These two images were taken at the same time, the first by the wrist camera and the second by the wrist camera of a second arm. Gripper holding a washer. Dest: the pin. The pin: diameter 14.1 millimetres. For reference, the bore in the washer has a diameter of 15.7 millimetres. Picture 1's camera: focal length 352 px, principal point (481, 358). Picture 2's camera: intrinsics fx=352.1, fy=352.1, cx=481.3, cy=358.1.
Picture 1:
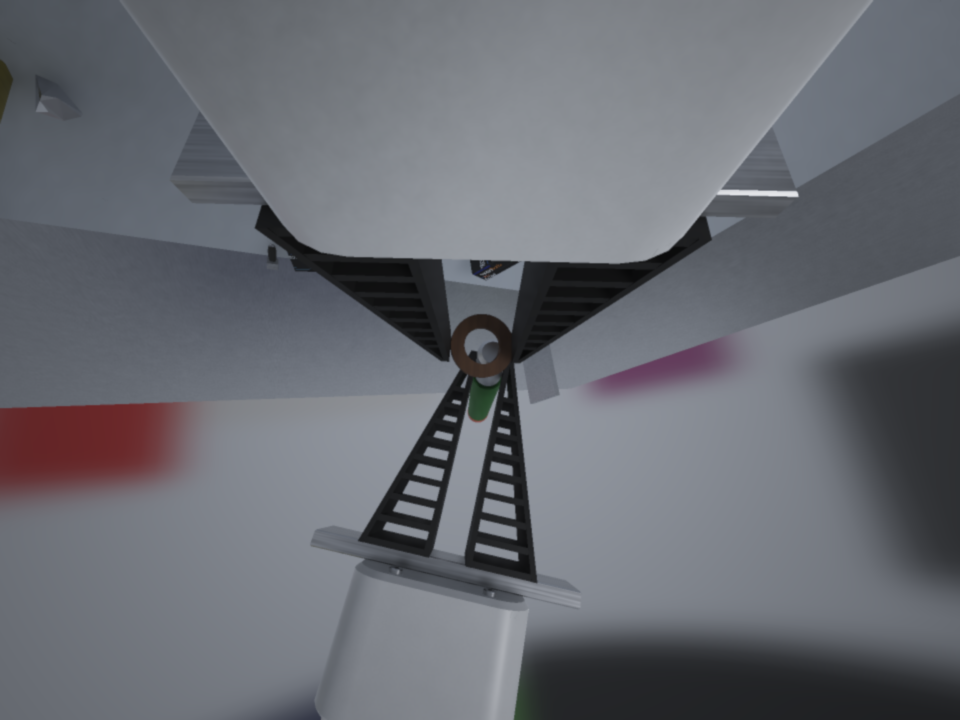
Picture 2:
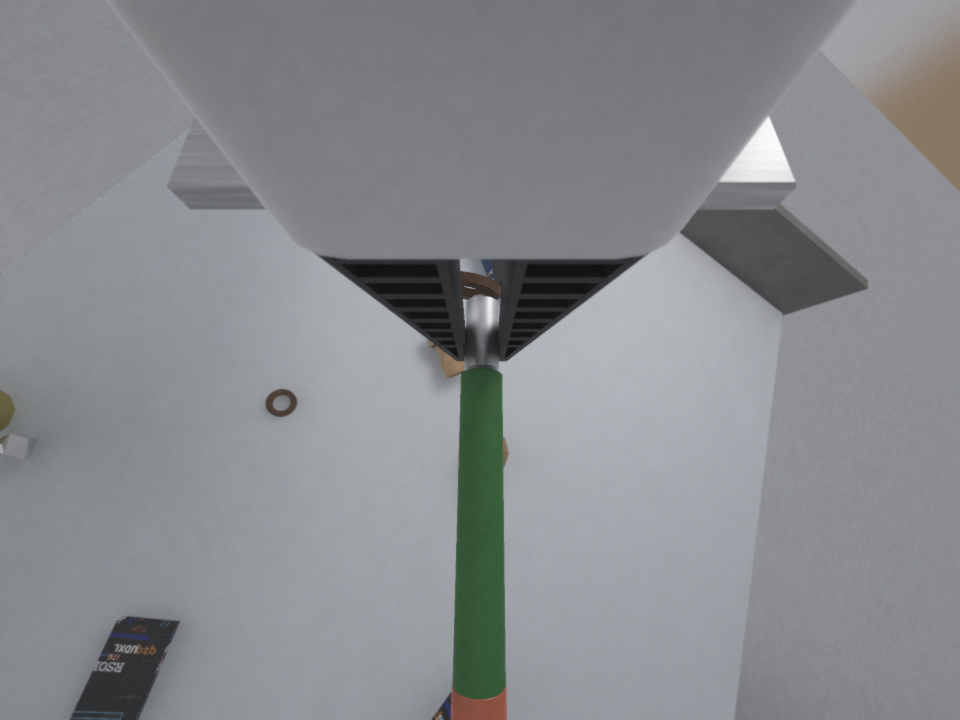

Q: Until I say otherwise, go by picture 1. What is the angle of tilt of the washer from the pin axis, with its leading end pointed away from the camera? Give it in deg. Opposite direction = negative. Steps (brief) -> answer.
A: Leading end at (481, 346)
10 mm back along its center line: (485, 343)
If it were straight, that would be at (482, 337)
The difference has a component of 4.9 px towards the camera
At about 2.27 px/mm, that's 4.9 / 2.27 = 2.2 mm
Its rear end leans asin(2.2 / 10) = 13° that way, so its leading end points away from the camera
Answer: 13
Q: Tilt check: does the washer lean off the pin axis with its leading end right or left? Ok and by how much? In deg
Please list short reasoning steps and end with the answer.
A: Leading end at (481, 346)
10 mm back along its center line: (485, 343)
If it were straight, that would be at (482, 337)
The difference has a component of 4.1 px right
At about 2.45 px/mm, that's 4.1 / 2.45 = 1.7 mm
Its rear end leans asin(1.7 / 10) = 10° that way, so its leading end points left
Answer: 10 degrees left
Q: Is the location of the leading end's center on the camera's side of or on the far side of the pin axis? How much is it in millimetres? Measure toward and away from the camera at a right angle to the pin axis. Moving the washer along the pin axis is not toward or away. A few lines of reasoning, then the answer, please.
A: Picture 1: leading end at (481, 346), pin at (493, 352)
Picture 2: leading end at (468, 292), pin at (482, 300)
Let g be the gap along the axis, d the offset away from picture 1's camera, and s the offset to the right in picture 1
s ≈ -5.8 mm
In picture 1 it looks 1.1 mm out along the axis: 0.36 g + 0.93 d + 0.05 s = 1.1
In picture 2 it looks 3.3 mm out along the axis: 0.89 g - 0.47 d - 0.01 s = 3.3
Solving: g = 3.7 mm, d = 0.1 mm
Answer: 0.1 mm to the far side
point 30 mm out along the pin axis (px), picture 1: (501, 324)
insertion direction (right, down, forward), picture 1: [-0.06, 0.33, 0.94]
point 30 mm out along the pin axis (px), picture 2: (482, 241)
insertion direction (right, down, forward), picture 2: [-0.01, 0.95, -0.31]
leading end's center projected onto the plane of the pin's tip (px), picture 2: (468, 300)
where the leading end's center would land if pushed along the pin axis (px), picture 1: (480, 349)
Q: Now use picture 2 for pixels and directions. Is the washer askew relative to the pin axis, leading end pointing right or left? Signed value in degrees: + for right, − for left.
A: -9
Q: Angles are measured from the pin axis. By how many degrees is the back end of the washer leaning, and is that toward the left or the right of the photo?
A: 9°, toward the right.
